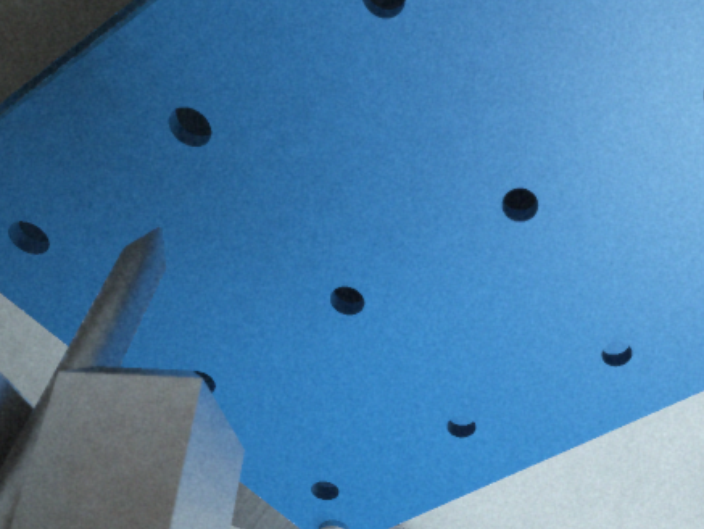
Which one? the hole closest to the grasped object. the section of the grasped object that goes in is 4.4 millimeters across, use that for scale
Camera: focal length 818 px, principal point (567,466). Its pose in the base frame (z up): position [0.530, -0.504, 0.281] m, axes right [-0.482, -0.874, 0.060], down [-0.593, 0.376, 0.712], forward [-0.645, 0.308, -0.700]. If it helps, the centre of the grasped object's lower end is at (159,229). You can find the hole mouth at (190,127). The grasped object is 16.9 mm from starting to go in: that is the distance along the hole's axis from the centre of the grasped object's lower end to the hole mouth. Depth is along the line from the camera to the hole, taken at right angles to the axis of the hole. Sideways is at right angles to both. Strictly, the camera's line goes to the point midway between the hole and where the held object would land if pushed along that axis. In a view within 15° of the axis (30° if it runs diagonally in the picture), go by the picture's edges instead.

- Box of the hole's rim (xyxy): [168, 107, 211, 146]
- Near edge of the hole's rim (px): (199,111)
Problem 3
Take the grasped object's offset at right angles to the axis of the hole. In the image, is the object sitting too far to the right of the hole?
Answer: Yes
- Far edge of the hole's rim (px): (181,142)
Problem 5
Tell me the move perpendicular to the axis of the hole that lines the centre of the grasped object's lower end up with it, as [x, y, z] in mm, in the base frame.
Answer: [3.6, -2.5, 0.0]
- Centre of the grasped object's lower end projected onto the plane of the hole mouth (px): (198,161)
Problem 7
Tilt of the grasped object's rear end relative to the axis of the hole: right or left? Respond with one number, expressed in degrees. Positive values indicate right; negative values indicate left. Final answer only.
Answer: 1
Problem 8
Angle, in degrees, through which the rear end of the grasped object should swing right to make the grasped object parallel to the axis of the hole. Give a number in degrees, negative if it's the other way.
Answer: -1
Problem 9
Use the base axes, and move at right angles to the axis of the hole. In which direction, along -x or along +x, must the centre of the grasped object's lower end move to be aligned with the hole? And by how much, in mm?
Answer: +x, 4 mm
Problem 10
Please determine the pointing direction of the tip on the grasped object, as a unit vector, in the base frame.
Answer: [0.01, 0.02, -1.00]
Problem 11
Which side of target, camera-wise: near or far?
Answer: Far.
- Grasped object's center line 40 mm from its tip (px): (26,489)
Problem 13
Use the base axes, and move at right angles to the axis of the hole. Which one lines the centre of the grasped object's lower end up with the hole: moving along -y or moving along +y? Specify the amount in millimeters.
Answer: -y, 2 mm
